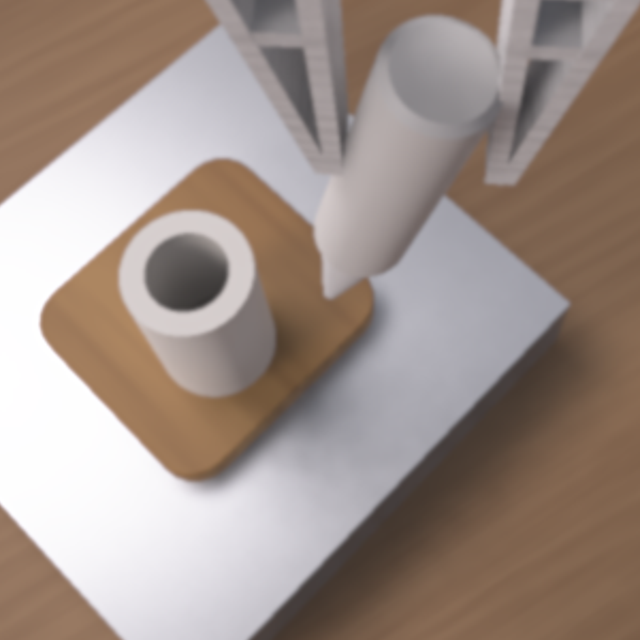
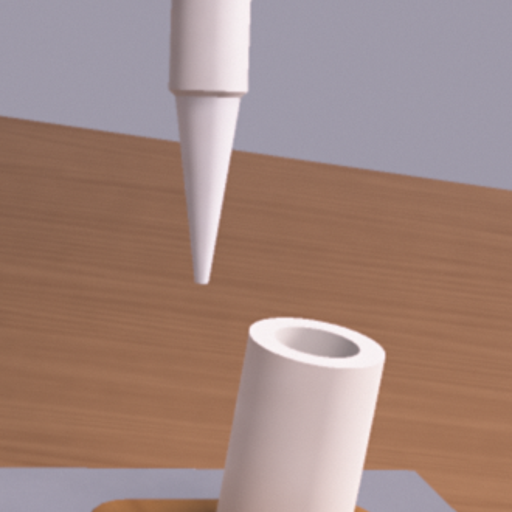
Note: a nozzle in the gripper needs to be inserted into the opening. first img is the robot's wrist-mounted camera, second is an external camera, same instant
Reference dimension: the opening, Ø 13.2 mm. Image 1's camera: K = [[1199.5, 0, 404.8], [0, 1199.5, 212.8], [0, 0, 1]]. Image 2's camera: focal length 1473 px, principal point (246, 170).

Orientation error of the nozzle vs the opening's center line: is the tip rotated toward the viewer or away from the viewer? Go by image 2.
toward
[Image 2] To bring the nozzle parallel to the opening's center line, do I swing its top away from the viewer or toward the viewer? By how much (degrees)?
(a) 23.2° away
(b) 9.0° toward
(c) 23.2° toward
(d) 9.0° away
b
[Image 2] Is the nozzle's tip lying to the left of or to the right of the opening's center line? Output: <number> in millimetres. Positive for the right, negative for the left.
-19.2
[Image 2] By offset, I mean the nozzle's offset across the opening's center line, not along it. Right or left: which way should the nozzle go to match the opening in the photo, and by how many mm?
Right, 19.2 mm
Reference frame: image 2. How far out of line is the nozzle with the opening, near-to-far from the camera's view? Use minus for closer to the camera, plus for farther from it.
+12.3 mm
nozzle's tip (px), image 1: (330, 292)
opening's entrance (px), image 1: (186, 272)
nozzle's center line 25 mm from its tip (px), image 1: (356, 243)
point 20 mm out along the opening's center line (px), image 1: (162, 219)
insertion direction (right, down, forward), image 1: [0.00, 0.41, 0.91]
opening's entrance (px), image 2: (317, 342)
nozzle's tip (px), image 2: (201, 282)
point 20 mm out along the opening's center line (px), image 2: (341, 214)
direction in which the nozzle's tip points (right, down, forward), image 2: [-0.03, 1.00, 0.05]
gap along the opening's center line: 2.2 mm
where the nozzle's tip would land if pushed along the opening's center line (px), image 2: (199, 295)
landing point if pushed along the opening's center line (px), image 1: (331, 297)
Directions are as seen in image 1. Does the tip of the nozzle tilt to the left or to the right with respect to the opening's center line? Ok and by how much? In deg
8.7° left
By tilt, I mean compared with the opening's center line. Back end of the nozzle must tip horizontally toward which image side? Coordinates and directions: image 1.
Left
